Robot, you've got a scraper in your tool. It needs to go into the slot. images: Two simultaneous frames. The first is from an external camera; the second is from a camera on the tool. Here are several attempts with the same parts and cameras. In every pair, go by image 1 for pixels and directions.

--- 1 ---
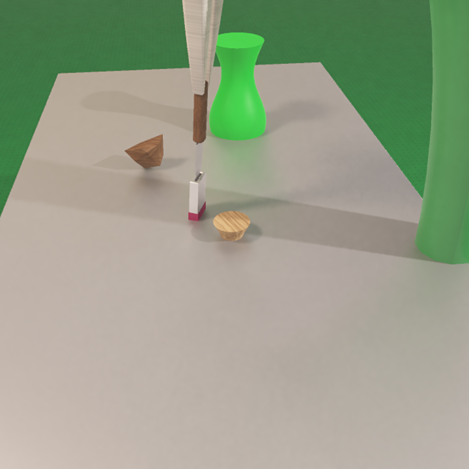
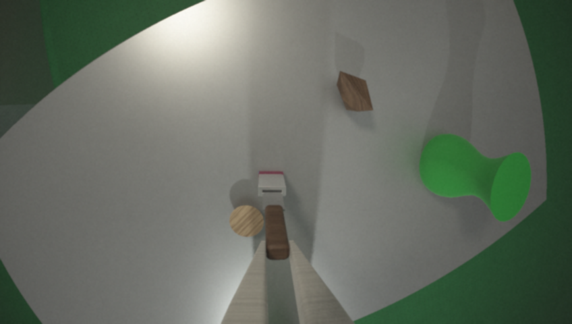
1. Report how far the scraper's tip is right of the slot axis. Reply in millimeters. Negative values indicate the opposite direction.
0.0
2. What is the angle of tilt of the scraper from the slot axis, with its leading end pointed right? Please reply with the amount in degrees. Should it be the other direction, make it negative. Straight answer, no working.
0
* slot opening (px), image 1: (198, 176)
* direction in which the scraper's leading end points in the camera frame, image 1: [-0.07, 0.80, 0.60]

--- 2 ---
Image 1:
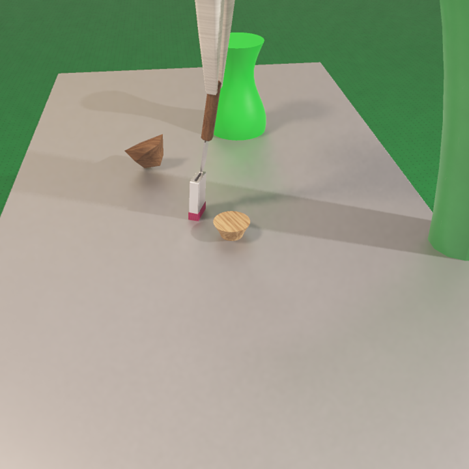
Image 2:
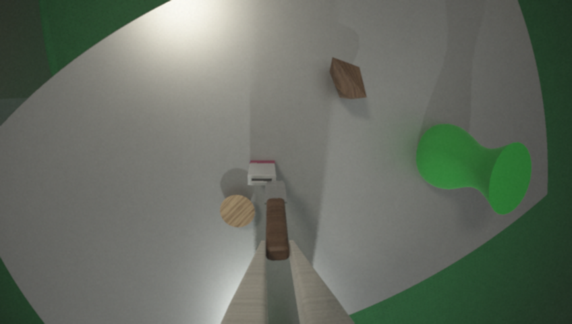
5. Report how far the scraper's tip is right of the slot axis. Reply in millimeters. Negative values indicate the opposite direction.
4.5
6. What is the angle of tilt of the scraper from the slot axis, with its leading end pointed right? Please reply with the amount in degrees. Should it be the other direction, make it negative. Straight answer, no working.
-5
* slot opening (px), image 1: (198, 176)
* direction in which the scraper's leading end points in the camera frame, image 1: [-0.16, 0.76, 0.63]

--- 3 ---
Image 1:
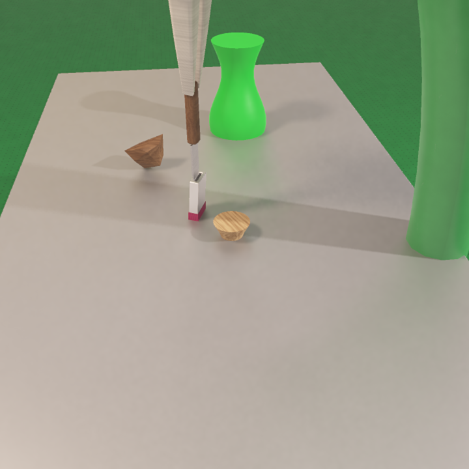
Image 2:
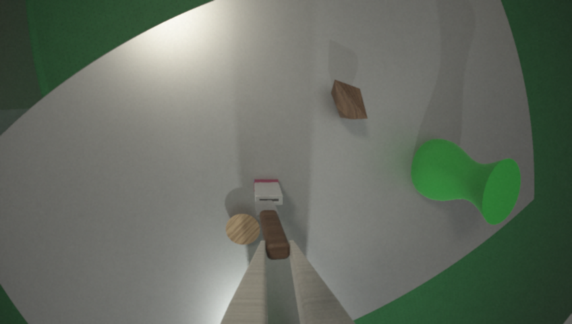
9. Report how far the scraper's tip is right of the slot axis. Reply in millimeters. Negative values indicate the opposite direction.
-2.7
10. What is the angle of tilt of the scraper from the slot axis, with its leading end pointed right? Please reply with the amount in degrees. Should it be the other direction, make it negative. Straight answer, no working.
4
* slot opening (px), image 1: (198, 176)
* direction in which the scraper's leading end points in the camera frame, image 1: [0.01, 0.83, 0.56]
